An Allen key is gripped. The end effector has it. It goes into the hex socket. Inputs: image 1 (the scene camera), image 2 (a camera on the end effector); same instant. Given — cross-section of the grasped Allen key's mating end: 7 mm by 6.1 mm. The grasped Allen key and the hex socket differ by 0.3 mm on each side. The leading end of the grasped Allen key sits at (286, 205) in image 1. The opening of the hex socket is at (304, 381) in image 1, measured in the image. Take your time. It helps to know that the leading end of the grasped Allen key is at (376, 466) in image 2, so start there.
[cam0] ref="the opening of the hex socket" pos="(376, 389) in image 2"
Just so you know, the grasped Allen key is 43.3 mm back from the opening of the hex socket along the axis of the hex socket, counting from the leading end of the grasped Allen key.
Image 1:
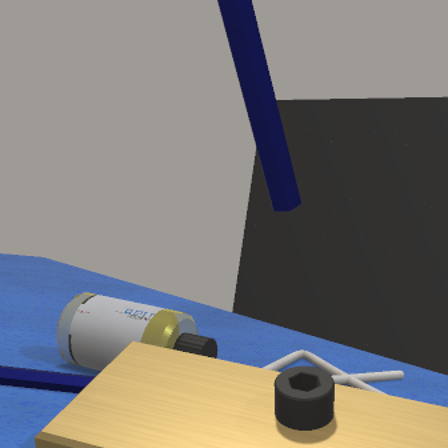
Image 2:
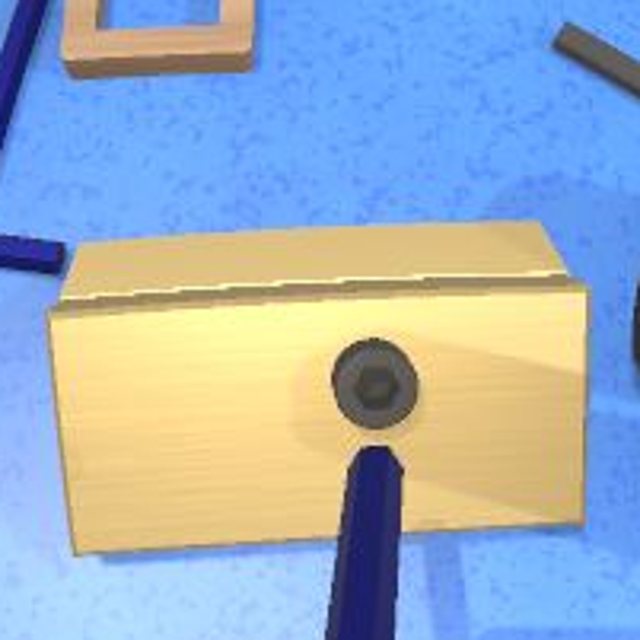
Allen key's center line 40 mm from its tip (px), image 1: (241, 29)
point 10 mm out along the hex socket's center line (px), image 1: (304, 344)
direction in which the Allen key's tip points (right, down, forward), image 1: [0.22, 0.84, 0.50]
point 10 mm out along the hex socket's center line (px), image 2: (382, 403)
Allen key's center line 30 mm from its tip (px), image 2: (362, 609)
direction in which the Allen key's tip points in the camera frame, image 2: [0.00, -0.55, 0.84]
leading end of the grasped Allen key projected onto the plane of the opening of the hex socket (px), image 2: (351, 390)
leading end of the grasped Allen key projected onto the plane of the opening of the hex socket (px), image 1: (287, 378)
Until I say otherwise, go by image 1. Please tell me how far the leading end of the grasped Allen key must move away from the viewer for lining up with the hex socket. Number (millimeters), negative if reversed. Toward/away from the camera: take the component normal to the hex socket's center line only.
-1
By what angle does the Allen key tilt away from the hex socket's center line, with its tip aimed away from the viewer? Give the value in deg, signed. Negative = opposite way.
9
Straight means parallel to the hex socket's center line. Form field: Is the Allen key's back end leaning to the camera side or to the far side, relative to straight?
The back end leans 9° to the camera side.
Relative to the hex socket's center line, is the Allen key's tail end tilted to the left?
yes
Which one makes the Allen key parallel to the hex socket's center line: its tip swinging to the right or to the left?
left
